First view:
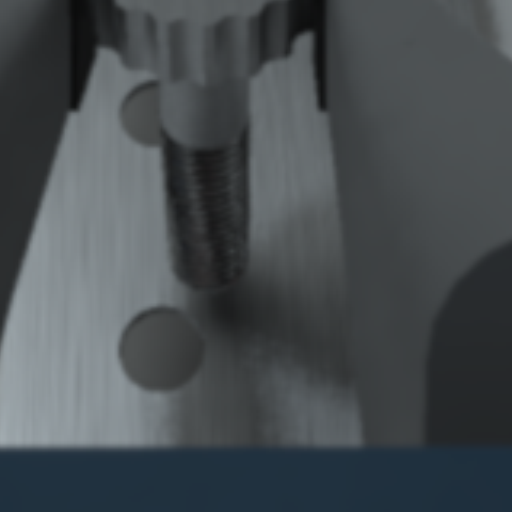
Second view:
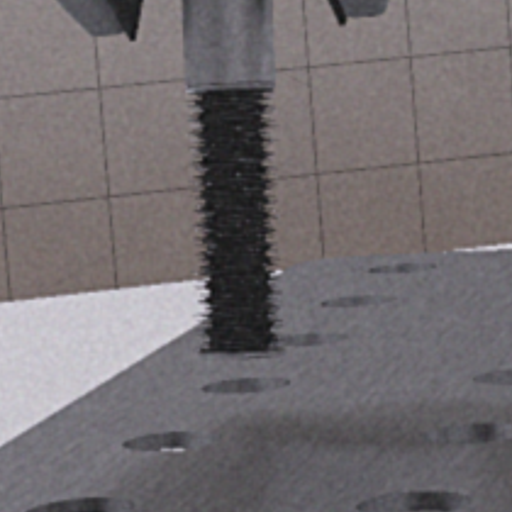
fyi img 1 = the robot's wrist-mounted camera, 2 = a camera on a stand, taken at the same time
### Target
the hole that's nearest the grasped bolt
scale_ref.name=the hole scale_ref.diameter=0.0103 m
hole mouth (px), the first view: (161, 348)
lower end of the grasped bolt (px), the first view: (209, 257)
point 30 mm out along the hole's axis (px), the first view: (148, 235)
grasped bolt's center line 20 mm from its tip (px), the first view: (206, 158)
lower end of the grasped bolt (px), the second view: (241, 357)
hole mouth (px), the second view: (171, 441)
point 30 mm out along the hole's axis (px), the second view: (147, 154)
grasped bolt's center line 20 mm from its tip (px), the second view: (233, 168)
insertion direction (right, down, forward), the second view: [0.09, 0.99, 0.09]
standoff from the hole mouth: 7.3 mm
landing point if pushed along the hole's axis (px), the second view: (246, 424)
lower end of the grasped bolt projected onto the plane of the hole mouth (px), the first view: (210, 283)
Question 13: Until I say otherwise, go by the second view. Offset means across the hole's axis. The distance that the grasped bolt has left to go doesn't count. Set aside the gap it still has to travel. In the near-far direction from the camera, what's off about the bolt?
It's too far from the camera.
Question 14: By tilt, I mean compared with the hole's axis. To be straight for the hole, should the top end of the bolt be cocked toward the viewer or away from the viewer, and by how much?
Toward the viewer, 6°
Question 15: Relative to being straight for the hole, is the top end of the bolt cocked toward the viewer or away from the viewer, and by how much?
Away from the viewer, 6°
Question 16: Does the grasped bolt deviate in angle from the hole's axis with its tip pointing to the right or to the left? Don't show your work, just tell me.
left
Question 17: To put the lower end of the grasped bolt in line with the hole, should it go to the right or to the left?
left
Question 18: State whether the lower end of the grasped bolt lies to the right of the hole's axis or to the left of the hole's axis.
right
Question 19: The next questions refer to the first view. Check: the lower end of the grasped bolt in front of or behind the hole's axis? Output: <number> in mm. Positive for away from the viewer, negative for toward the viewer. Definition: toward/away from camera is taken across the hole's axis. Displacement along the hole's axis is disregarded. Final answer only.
7.3
